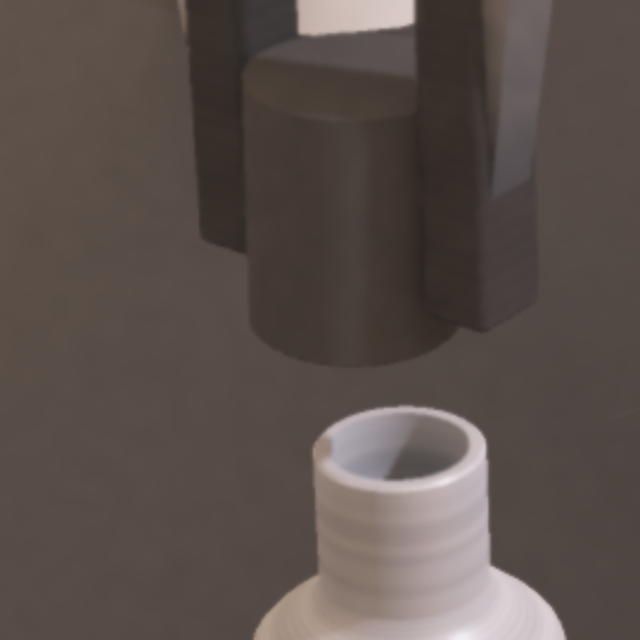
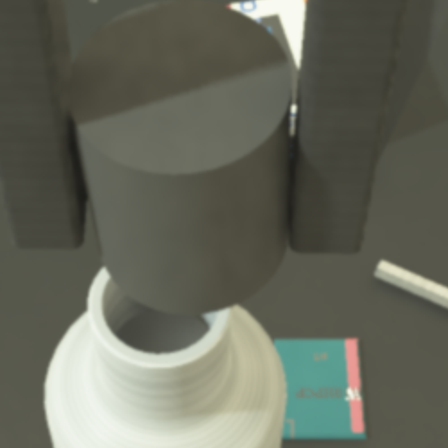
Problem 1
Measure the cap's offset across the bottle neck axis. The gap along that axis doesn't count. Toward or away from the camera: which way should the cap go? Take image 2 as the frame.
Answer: Toward the camera

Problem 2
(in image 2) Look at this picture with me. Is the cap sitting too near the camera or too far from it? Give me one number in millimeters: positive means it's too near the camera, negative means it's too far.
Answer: -0.6 mm

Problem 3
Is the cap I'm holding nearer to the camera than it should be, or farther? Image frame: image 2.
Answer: It's farther than it should be.

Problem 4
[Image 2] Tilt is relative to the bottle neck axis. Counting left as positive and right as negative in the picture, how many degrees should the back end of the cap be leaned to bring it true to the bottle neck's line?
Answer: -2°

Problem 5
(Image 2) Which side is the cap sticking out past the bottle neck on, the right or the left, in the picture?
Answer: right

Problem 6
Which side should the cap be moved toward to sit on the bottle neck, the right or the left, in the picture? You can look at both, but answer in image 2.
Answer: left

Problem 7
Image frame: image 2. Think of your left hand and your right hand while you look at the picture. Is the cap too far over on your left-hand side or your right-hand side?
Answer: It's too far over on the right-hand side.
